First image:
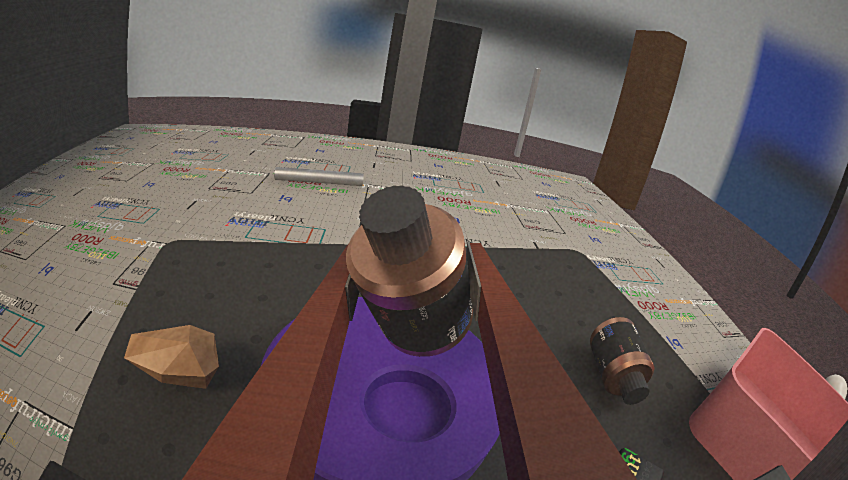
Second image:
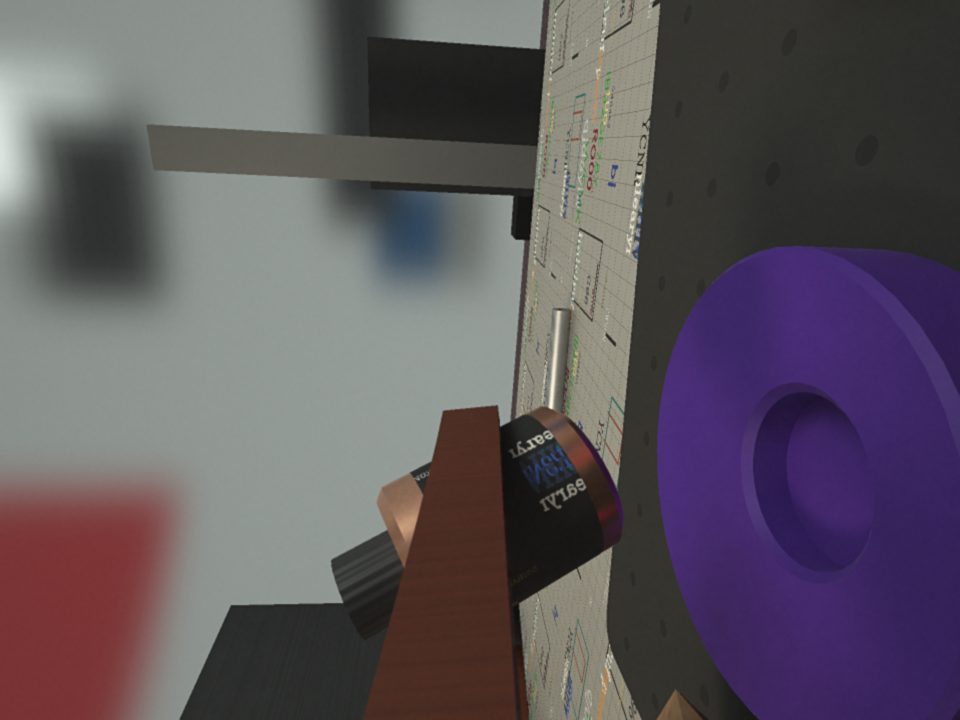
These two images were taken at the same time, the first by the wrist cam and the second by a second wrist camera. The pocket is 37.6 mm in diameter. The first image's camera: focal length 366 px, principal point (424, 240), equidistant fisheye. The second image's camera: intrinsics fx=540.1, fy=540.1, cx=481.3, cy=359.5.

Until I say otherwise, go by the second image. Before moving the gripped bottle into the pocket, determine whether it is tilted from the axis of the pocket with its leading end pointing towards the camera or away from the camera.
Away
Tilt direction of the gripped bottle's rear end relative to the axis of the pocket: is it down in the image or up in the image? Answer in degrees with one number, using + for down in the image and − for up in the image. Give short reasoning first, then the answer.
Leading end at (581, 469)
50 mm back along its center line: (362, 591)
If it were straight, that would be at (342, 469)
The difference has a component of 119.9 px down in the image
At about 5.29 px/mm, that's 119.9 / 5.29 = 22.7 mm
Its rear end leans asin(22.7 / 50) = 27° that way, so its leading end points up in the image
Answer: +27
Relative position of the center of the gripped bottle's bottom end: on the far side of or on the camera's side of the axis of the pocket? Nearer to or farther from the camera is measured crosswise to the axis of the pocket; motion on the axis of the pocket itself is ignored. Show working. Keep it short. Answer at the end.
The second image: leading end at (581, 469), pocket at (795, 479)
The first image: leading end at (427, 316), pocket at (408, 400)
Let g be the gap along the axis, d the offset away from the second image's camera, and s the offset downward in the second image
s ≈ -1.9 mm
In the second image it looks 39.5 mm out along the axis: 0.82 g + 0.57 d = 39.5
In the first image it looks -0.8 mm across the axis (right is positive): -0.72 d - 0.7 s = -0.8
Solving: g = 46.1 mm, d = 3.0 mm
Answer: Far side
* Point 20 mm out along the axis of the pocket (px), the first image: (415, 371)
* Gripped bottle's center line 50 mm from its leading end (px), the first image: (394, 216)
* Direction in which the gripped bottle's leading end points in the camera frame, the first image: [0.17, 0.65, 0.74]
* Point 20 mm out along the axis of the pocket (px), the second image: (706, 479)
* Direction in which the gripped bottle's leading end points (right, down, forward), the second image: [0.88, -0.41, 0.25]
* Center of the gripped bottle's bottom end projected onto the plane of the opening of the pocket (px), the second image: (786, 470)
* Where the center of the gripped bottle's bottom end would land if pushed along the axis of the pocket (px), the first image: (408, 394)
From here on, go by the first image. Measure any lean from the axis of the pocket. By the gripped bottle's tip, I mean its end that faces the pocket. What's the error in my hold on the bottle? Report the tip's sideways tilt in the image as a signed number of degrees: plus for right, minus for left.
15°
